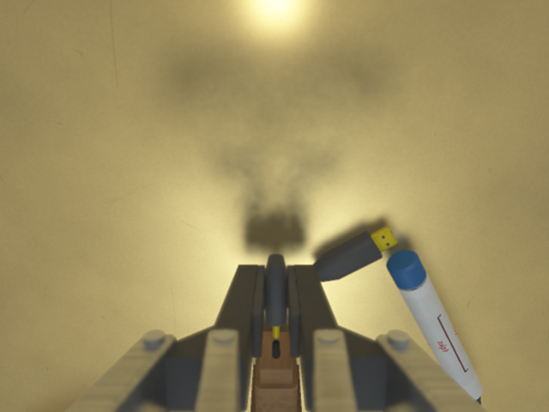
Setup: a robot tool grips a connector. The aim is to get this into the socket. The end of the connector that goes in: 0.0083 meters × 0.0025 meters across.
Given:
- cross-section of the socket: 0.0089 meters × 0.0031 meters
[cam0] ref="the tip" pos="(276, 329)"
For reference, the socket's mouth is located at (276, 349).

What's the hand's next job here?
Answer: It's lined up and straight, so guide it straight in.
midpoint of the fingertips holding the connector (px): (276, 281)
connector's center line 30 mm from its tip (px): (276, 263)
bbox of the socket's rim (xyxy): [271, 339, 280, 358]
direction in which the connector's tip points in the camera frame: [0.00, 0.88, 0.47]
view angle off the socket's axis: 41 degrees
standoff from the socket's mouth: 0.97 cm
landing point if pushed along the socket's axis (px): (276, 348)
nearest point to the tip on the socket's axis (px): (276, 330)
